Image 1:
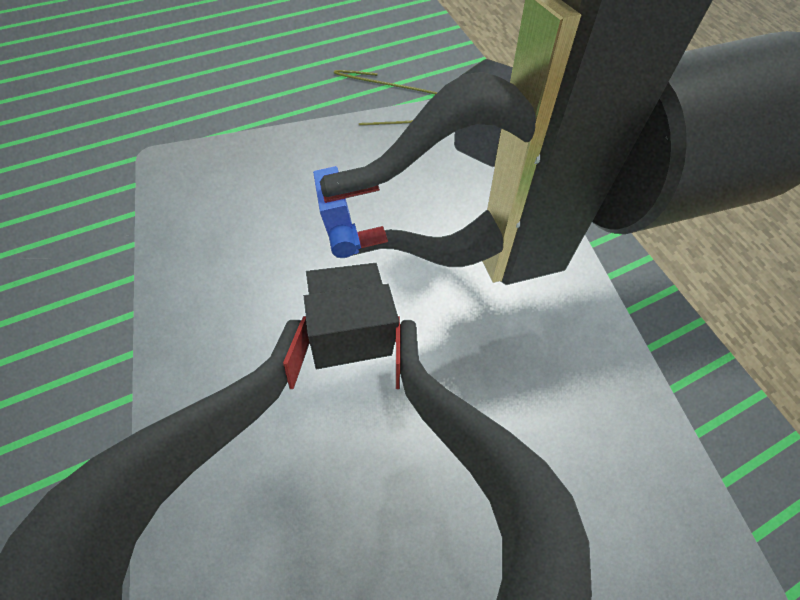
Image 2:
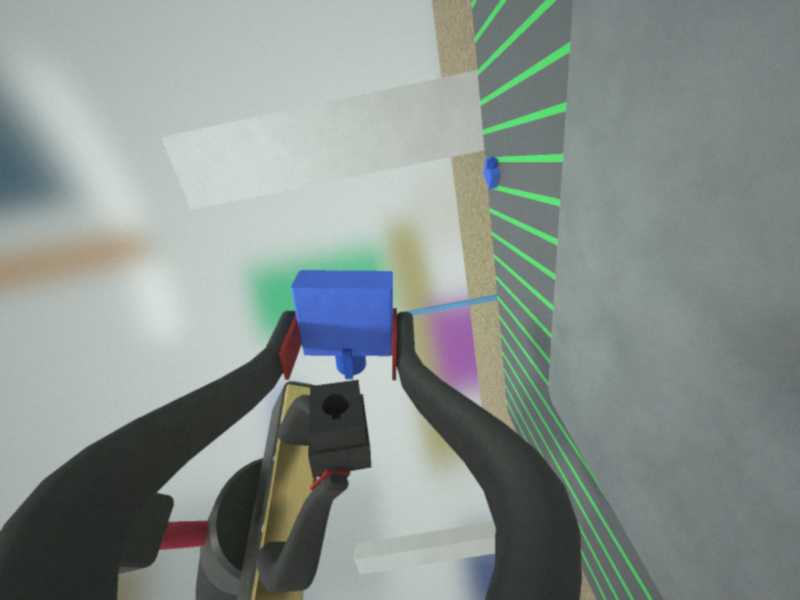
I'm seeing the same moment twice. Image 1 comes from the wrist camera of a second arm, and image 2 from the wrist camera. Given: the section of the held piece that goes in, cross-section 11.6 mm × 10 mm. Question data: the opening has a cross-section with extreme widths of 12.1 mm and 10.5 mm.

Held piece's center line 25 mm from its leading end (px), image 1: (335, 207)

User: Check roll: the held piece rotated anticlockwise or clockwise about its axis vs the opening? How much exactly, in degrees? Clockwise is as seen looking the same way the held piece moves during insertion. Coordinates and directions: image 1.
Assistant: Clockwise, 11°
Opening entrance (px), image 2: (335, 404)

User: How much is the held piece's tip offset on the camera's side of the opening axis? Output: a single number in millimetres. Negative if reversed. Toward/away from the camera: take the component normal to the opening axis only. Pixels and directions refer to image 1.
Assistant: -7.3
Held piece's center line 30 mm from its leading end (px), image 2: (344, 289)
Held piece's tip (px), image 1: (344, 250)
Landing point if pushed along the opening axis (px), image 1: (353, 295)
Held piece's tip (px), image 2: (351, 365)
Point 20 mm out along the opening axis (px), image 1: (334, 242)
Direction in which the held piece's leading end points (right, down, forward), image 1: [0.24, 0.81, -0.53]
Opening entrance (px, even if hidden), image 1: (342, 284)

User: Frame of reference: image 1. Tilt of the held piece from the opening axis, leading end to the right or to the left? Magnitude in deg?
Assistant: Left, 1°
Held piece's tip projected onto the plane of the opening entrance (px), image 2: (355, 409)

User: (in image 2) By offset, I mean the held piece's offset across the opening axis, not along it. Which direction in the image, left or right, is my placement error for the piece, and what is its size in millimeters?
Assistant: Right, 6.9 mm

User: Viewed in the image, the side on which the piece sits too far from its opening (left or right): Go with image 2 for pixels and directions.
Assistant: Right

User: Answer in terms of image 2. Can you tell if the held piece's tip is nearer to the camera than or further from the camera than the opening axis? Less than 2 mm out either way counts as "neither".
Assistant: Nearer

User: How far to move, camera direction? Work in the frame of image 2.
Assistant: 4.0 mm away from the camera.
